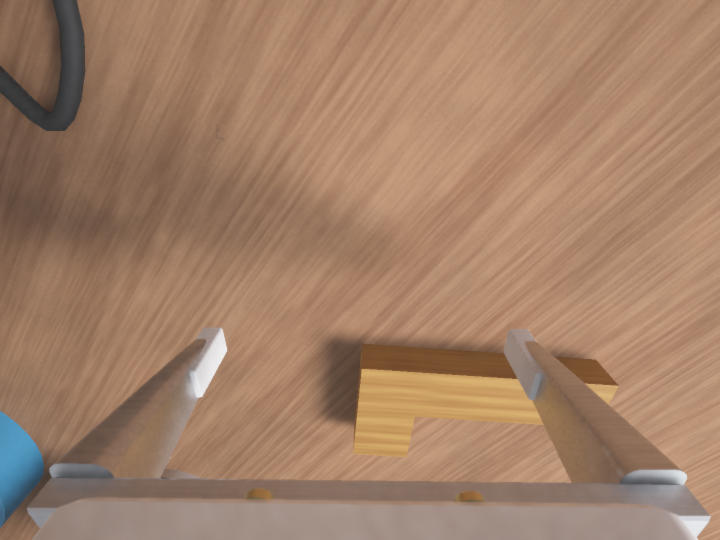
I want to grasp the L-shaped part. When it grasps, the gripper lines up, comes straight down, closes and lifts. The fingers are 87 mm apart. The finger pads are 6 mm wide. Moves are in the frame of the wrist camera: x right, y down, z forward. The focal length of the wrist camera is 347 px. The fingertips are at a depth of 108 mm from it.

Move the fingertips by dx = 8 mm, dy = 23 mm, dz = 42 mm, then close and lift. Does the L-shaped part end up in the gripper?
No.
